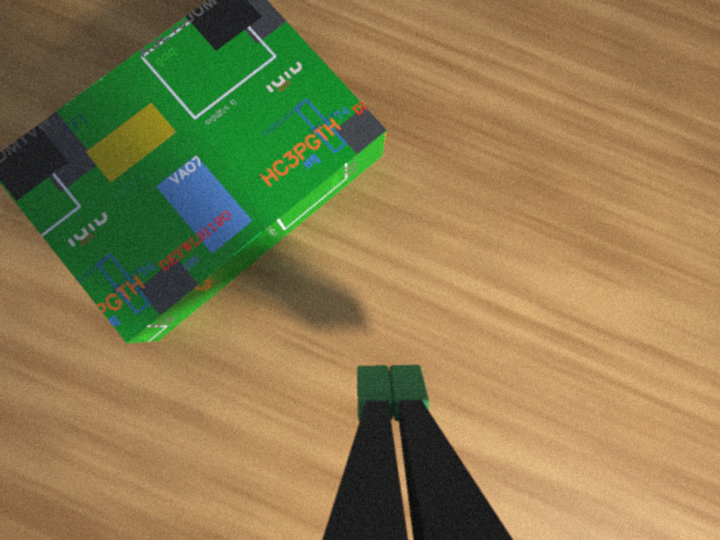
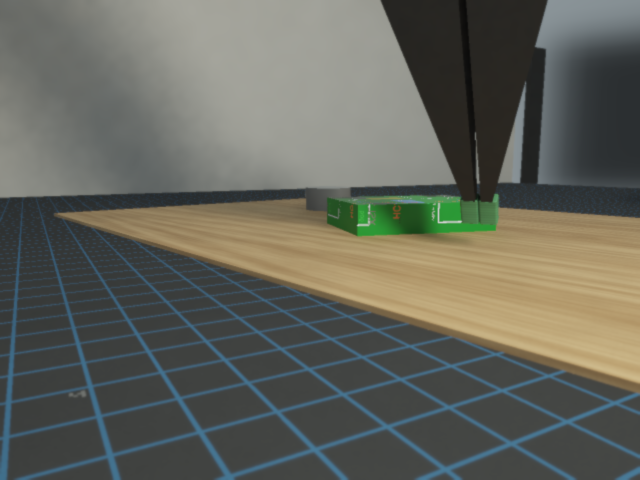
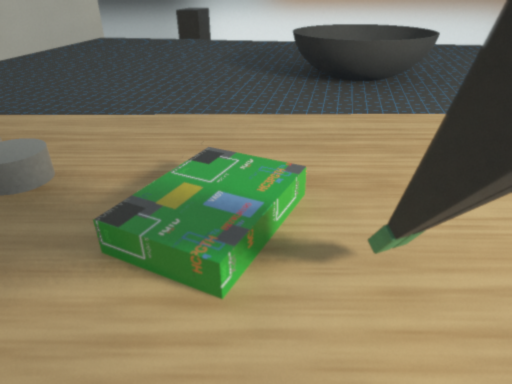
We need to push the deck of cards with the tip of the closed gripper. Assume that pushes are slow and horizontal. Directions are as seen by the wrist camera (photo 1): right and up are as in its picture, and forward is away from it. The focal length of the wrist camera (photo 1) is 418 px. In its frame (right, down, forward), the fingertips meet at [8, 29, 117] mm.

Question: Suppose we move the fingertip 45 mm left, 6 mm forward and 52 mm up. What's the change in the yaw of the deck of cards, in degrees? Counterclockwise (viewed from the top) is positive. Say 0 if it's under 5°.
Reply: 0
